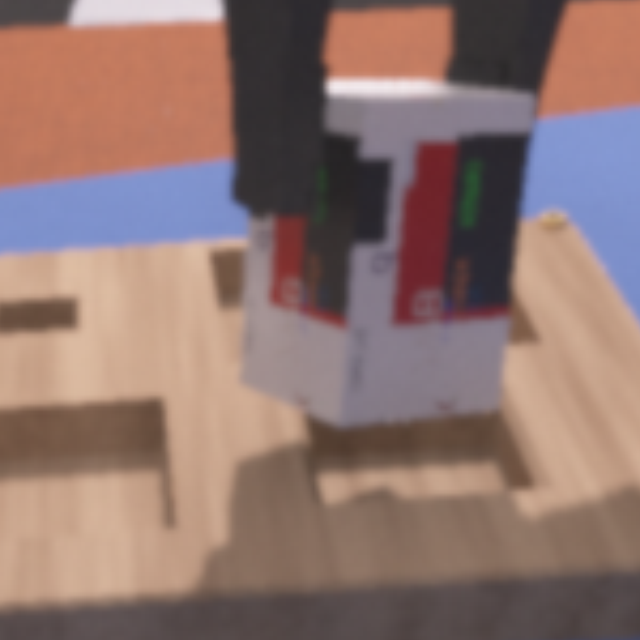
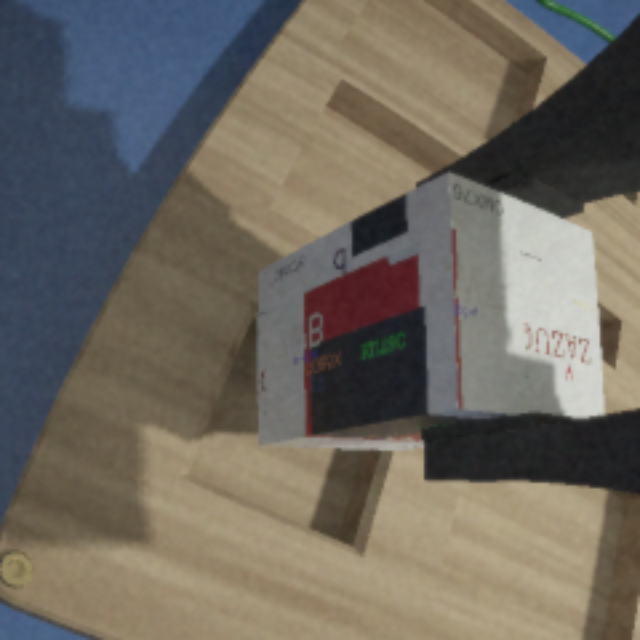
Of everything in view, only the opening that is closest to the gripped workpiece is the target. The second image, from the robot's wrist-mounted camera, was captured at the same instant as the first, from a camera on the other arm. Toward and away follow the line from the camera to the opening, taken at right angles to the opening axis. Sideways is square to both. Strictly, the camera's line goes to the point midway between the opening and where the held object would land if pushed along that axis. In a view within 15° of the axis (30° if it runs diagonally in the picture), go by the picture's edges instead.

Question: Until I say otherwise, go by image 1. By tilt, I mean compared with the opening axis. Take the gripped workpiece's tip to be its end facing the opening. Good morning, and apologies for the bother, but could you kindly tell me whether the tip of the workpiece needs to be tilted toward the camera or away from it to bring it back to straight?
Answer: Away
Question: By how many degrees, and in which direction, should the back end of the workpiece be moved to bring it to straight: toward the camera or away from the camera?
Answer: 12.3°, toward the camera
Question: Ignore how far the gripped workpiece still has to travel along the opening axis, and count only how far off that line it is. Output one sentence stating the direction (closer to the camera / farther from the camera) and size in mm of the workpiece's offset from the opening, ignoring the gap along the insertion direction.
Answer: The workpiece is 4.0 mm closer to the camera.
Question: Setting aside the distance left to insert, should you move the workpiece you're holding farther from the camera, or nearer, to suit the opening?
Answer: Farther
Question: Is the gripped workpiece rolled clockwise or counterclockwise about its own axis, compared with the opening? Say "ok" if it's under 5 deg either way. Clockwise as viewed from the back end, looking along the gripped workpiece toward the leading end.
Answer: Counterclockwise
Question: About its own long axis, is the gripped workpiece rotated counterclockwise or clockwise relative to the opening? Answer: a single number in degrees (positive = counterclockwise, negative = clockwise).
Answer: 25.7
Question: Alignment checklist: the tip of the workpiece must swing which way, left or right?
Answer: right
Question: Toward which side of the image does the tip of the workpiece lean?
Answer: Left
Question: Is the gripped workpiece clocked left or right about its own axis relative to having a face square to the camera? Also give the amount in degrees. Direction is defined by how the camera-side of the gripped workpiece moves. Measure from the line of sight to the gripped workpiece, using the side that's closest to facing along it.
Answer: Right, 35.0 deg
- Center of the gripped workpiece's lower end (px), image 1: (366, 396)
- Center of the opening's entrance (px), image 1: (415, 442)
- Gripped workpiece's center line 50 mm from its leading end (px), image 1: (391, 96)
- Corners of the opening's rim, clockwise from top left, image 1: (302, 404), (498, 391), (539, 483), (325, 497)
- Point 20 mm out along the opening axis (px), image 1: (420, 338)
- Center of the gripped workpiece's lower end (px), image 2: (331, 364)
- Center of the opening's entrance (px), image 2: (305, 427)
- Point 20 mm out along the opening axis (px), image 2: (349, 396)
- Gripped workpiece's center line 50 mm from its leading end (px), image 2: (528, 308)
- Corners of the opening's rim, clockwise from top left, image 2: (256, 313), (402, 392), (357, 545), (190, 471)
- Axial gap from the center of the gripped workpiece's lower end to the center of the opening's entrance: 10.9 mm
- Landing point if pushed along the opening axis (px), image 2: (308, 383)
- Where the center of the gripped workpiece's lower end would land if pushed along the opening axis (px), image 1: (365, 451)
